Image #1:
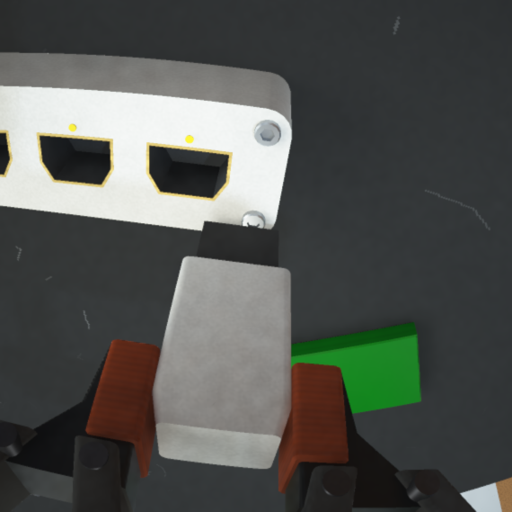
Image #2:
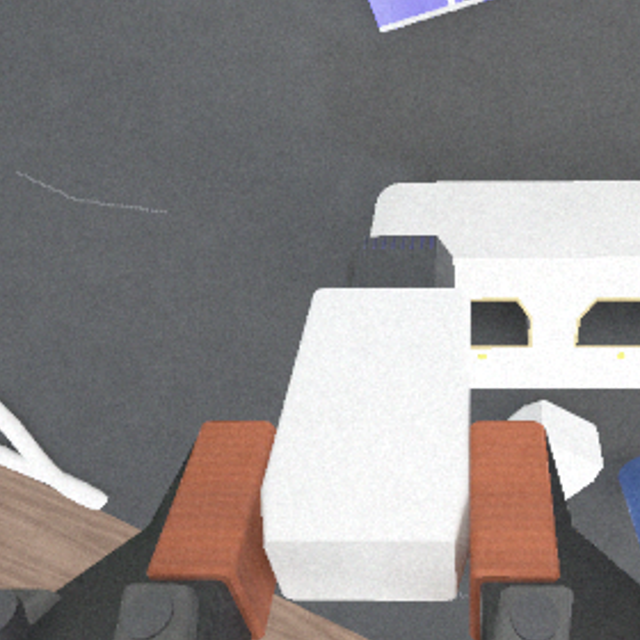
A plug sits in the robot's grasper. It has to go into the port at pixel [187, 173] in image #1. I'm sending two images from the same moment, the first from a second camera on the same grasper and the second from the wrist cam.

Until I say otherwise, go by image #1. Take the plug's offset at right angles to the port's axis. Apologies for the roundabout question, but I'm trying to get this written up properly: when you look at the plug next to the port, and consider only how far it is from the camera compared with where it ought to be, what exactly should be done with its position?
Move it closer to the camera

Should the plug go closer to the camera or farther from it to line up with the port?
Closer
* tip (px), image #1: (239, 244)
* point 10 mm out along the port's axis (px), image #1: (179, 195)
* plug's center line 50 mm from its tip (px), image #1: (219, 417)
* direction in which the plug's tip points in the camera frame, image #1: [0.01, -0.64, 0.77]
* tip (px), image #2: (402, 262)
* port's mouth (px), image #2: (482, 324)
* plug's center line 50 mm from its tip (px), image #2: (370, 520)
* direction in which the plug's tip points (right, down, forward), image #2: [0.01, -0.64, 0.77]
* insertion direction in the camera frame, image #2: [0.01, -0.64, 0.77]
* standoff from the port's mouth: 2.4 mm
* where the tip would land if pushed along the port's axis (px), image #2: (403, 254)
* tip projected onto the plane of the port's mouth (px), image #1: (239, 238)

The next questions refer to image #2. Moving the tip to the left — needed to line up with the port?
no

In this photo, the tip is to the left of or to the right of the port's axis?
left
